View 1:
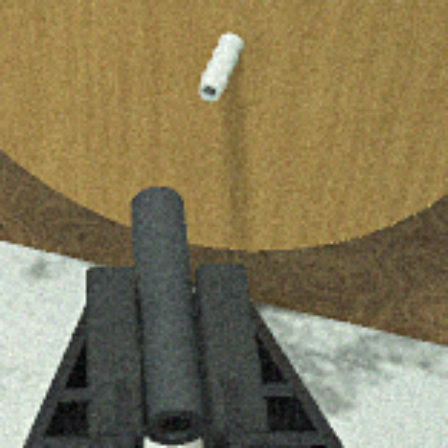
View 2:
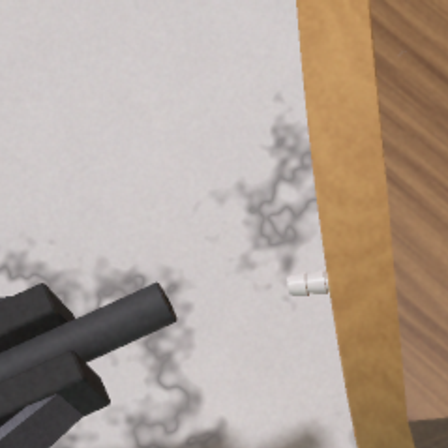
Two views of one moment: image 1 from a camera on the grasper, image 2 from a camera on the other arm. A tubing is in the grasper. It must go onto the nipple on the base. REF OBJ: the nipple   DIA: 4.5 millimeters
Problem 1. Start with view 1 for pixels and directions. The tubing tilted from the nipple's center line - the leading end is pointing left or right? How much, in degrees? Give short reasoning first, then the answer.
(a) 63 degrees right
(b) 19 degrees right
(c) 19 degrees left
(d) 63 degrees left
Leading end at [156, 204]
30 mm back along its center line: [168, 355]
If it were straight, that would be at [92, 345]
The difference has a component of 72.9 px right
At about 7.33 px/mm, that's 72.9 / 7.33 = 9.9 mm
Its tail end leans asin(9.9 / 30) = 19° that way, so its leading end points left
Answer: c
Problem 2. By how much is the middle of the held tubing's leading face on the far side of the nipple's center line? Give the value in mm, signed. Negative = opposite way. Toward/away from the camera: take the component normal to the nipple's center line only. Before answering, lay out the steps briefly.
View 1: leading end at [156, 204], nipple at [209, 92]
View 2: leading end at [167, 301], nipple at [289, 286]
Let g be the gap along the axis, d the offset away from view 1's camera, and s the offset to the right in view 1
s ≈ -0.3 mm
In view 1 it looks 18.8 mm out along the axis: 0.62 g + 0.79 d = 18.8
In view 2 it looks 23.7 mm out along the axis: 0.99 g - 0.14 d + 0.02 s = 23.7
Solving: g = 24.6 mm, d = 4.5 mm
Answer: 4.5
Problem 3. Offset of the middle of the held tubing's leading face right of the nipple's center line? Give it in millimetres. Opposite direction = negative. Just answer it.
-0.3
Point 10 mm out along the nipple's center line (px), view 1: [193, 128]
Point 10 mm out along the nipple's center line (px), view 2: [237, 291]
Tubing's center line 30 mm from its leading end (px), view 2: [26, 366]
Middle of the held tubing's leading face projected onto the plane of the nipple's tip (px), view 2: [292, 288]
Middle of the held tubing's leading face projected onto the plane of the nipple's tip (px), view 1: [198, 111]
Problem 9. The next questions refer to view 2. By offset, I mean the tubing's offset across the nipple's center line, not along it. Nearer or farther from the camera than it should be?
farther
